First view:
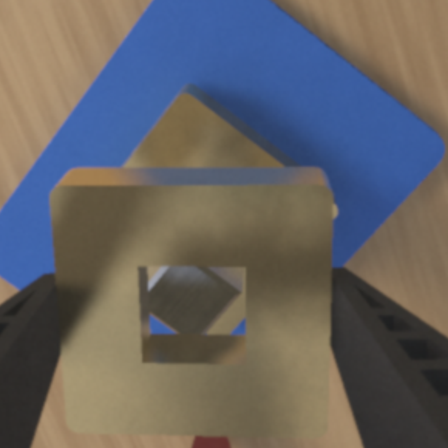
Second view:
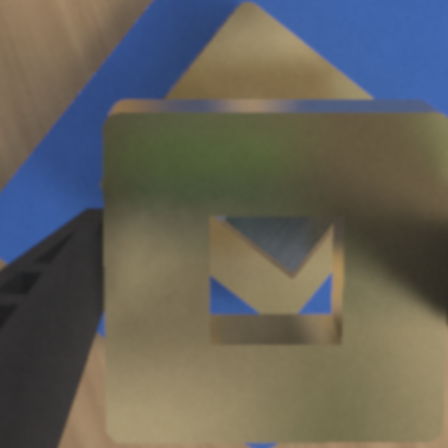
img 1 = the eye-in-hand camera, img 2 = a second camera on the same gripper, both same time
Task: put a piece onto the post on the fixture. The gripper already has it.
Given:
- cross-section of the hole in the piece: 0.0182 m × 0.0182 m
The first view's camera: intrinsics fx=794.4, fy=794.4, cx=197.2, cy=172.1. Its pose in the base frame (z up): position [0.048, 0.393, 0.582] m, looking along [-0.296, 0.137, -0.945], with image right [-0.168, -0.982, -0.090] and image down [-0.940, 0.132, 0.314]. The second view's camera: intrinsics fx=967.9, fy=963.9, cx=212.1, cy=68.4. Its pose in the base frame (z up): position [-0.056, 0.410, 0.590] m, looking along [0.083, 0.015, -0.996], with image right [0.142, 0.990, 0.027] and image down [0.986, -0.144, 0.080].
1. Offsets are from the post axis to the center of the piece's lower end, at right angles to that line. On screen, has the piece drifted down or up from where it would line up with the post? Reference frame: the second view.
Down
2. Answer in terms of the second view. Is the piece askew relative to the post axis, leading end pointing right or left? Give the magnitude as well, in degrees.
right, 1°
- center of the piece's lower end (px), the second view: [270, 255]
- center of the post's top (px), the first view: [186, 299]
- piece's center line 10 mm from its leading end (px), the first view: [193, 312]
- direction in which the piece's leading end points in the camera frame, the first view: [0.07, -0.27, 0.96]
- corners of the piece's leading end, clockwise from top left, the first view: [64, 167], [327, 166], [322, 403], [80, 399]
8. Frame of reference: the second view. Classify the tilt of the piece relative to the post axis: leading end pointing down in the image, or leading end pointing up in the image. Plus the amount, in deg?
up, 3°
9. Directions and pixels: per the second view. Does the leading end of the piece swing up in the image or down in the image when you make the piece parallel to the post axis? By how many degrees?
down, 3°
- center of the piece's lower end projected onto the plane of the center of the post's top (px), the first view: [199, 276]
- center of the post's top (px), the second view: [286, 212]
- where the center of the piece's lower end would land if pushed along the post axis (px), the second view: [267, 245]
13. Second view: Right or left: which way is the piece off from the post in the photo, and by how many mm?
Left, 3 mm
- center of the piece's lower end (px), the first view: [197, 289]
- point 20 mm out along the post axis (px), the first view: [174, 354]
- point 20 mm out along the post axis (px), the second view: [301, 247]
